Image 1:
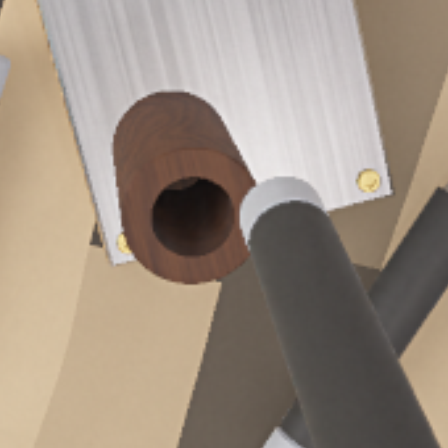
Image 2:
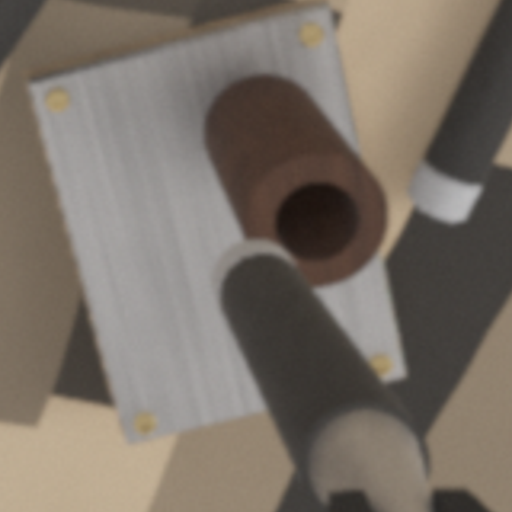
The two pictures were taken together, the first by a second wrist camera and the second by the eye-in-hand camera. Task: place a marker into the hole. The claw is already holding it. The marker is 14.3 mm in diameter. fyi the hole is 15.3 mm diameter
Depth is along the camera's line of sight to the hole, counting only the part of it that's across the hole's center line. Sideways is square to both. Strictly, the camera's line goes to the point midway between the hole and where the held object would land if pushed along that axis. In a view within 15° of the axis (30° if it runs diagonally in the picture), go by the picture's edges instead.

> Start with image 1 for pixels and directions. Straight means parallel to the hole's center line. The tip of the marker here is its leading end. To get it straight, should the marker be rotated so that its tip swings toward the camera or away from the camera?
Away from the camera
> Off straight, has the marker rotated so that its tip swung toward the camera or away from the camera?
Toward the camera
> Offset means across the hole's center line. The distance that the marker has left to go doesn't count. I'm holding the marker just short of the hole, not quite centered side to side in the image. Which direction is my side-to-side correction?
Leftward.
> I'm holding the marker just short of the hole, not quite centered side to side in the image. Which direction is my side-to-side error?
Rightward.
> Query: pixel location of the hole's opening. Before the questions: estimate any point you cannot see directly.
[193, 217]
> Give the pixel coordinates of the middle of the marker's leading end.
[280, 211]
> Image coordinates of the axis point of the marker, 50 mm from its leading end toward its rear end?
[348, 380]
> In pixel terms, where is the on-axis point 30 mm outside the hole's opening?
[211, 274]
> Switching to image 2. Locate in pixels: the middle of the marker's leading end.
[253, 279]
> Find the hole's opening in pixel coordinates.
[316, 221]
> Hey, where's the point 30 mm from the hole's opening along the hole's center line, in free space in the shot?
[361, 295]
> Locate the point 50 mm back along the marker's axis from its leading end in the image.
[314, 381]
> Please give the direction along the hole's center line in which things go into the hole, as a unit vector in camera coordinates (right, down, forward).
[-0.04, -0.26, 0.97]
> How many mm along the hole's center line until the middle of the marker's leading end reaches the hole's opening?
13 mm
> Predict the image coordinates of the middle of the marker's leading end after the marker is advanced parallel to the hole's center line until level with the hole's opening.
[240, 248]
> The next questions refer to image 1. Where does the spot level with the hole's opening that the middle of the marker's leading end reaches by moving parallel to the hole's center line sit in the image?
[268, 190]
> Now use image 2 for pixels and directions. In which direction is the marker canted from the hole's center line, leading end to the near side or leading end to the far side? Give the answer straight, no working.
far side
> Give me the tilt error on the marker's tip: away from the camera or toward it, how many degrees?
Away from the camera, 9°
